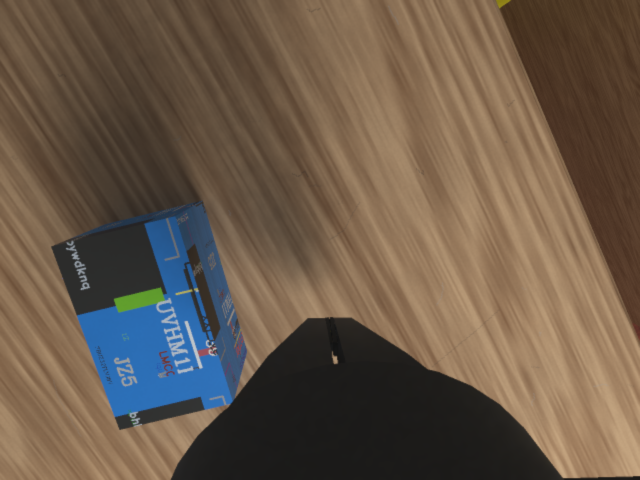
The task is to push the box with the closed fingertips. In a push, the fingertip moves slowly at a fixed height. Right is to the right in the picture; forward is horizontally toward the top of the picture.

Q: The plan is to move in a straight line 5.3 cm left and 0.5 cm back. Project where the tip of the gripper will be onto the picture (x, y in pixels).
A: (180, 336)

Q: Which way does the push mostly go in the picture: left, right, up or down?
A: left

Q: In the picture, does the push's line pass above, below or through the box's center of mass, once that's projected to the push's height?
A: Below it

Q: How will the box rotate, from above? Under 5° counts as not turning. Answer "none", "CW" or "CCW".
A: CW

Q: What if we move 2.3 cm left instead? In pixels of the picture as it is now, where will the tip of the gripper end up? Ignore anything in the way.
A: (264, 323)
